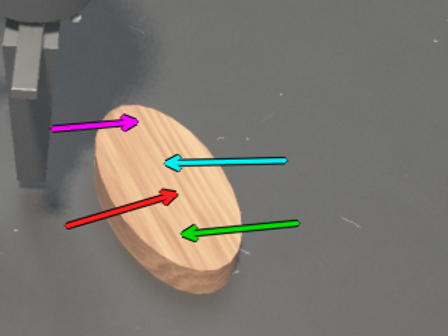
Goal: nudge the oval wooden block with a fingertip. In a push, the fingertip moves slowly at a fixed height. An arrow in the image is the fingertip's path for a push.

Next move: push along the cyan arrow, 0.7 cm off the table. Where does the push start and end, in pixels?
From (284, 160) to (167, 163)

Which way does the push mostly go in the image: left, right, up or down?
left

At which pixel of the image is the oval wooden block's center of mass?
(164, 195)

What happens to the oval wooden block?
It slides, and turns counterclockwise by about 25° (seen from above).
